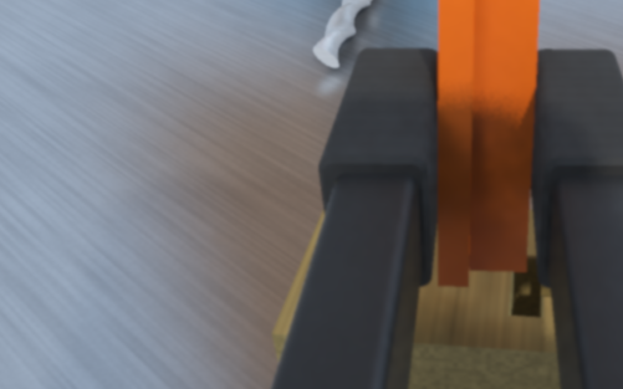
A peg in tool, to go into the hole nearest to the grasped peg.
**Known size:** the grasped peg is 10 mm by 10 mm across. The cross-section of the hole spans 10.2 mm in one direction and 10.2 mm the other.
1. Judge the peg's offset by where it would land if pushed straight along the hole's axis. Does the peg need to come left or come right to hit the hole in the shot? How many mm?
Right, 9 mm
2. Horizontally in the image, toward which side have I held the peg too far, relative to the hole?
The left.
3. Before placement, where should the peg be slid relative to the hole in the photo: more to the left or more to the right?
It should be slid more to the right.
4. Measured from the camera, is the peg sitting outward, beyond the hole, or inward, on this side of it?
Inward
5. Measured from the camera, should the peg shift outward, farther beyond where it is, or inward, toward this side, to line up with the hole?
Outward
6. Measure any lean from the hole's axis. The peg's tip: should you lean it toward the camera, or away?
away
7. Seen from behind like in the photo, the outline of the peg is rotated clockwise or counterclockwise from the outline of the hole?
counterclockwise
